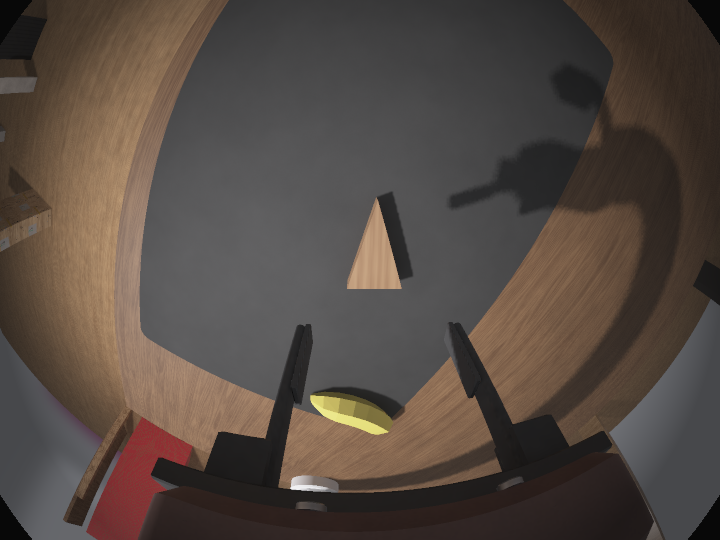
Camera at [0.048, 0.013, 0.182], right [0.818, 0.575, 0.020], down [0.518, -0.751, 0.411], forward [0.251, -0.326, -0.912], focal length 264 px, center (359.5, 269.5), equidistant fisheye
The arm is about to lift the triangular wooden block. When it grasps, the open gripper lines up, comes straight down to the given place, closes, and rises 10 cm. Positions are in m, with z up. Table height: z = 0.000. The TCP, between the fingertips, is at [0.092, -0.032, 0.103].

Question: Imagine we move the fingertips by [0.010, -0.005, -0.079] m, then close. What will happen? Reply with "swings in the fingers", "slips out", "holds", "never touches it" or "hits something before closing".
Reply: never touches it

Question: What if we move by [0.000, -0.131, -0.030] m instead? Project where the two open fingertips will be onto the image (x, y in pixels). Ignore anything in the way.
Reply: [237, 412] and [302, 419]

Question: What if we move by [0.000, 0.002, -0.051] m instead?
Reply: [327, 272] and [421, 273]

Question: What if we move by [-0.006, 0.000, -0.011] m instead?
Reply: [303, 309] and [428, 308]

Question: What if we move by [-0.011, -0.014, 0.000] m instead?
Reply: [271, 341] and [401, 343]
